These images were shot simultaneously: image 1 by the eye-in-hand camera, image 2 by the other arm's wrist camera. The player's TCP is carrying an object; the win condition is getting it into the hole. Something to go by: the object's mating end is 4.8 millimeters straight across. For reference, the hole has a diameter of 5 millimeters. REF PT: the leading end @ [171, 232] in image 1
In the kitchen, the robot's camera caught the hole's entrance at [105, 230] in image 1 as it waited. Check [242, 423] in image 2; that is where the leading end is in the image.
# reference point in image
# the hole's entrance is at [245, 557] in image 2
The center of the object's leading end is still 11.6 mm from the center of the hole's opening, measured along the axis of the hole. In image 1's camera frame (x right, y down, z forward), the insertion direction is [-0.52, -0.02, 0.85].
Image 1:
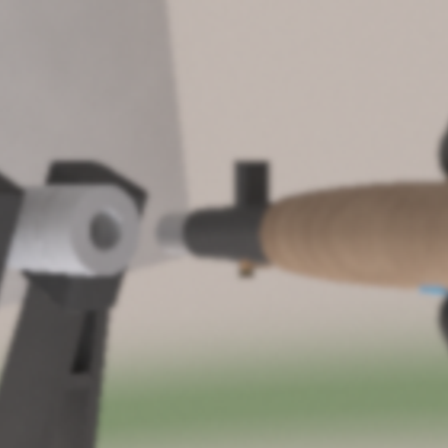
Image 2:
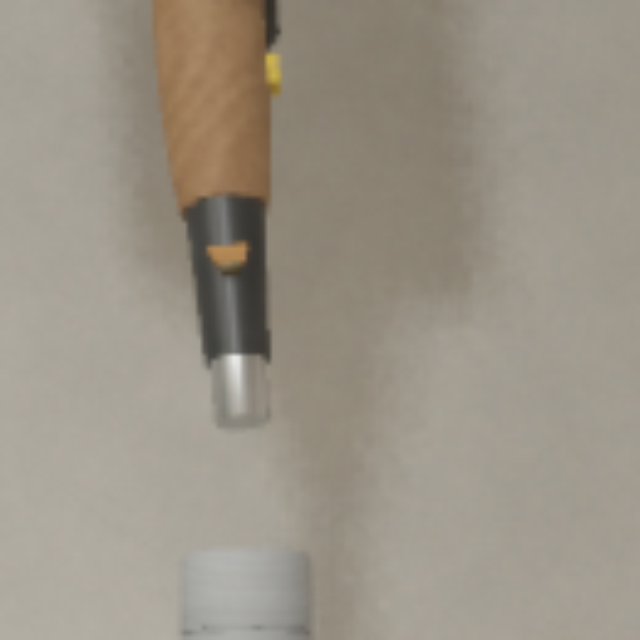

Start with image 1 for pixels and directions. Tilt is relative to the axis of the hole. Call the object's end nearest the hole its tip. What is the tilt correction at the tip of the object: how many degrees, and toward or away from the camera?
4° toward the camera
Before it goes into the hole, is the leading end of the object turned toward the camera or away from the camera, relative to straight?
away
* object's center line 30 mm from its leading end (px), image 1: [377, 234]
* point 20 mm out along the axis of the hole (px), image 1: [225, 235]
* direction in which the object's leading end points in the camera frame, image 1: [-0.46, 0.00, 0.89]
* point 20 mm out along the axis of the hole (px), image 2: [241, 326]
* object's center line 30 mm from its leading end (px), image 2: [214, 87]
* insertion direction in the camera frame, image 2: [0.02, 1.00, -0.09]
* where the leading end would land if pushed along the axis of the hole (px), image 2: [244, 557]
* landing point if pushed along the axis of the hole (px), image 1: [105, 230]
